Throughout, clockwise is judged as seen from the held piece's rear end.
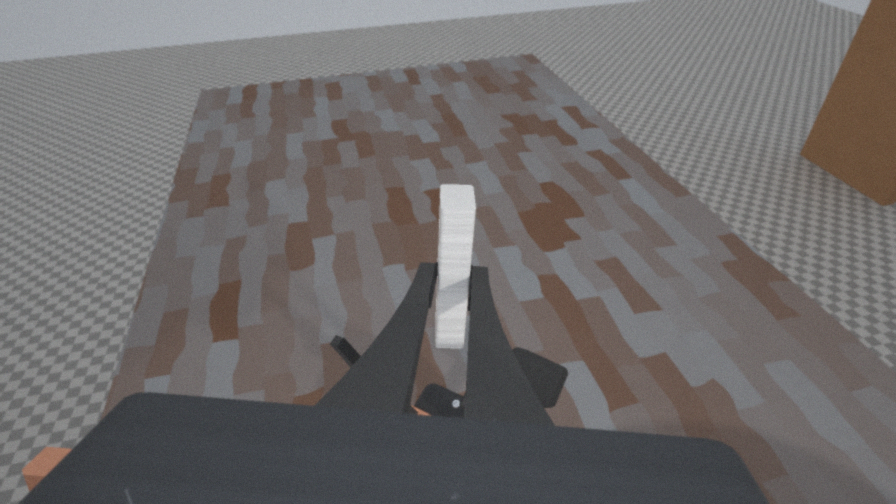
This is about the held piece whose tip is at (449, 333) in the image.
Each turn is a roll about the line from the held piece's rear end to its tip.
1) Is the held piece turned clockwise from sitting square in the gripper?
No
